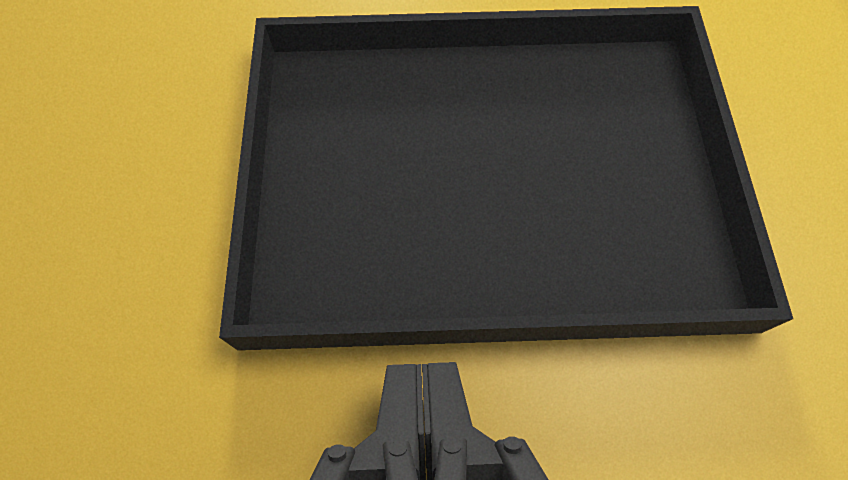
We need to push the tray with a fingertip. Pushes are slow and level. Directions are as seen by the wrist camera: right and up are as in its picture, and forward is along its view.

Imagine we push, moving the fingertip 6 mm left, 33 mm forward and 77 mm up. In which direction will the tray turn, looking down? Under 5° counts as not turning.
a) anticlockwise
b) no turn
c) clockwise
c

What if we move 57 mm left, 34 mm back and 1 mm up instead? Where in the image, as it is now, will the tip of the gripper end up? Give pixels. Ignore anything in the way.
[203, 424]

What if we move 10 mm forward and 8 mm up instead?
[422, 363]
